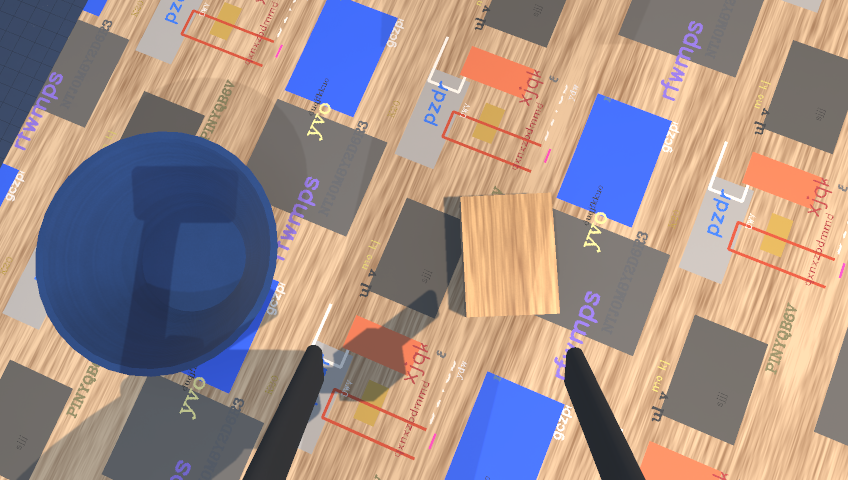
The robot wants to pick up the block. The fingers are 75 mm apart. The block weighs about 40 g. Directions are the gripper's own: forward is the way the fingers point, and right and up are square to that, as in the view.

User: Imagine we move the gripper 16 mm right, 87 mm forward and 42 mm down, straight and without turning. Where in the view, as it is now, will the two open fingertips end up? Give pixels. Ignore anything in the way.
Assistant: [400, 347] and [554, 349]

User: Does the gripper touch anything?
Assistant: No

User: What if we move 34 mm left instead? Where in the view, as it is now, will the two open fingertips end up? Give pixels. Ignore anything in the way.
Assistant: [218, 362] and [455, 364]

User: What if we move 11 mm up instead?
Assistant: [321, 330] and [566, 332]
